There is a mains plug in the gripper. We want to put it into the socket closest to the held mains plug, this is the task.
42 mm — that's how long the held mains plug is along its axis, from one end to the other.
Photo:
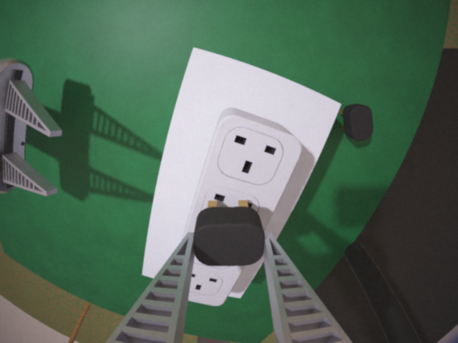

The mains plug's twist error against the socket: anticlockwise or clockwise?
The twist error is anticlockwise.

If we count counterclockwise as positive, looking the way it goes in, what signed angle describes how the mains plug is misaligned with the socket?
18.5°

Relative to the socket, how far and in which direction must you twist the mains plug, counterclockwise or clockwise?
Twist it 18.5° clockwise.

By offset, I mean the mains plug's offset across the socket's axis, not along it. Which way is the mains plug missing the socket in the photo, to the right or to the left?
It's missing it to the left.

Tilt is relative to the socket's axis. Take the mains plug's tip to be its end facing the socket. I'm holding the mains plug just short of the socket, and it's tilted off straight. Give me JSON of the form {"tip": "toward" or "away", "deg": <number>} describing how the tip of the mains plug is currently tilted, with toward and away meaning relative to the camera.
{"tip": "away", "deg": 3.4}

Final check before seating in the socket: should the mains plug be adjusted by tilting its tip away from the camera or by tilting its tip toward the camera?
It should be adjusted by tilting its tip 3.4° toward the camera.

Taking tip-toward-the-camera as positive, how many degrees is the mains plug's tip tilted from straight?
-3.4 degrees
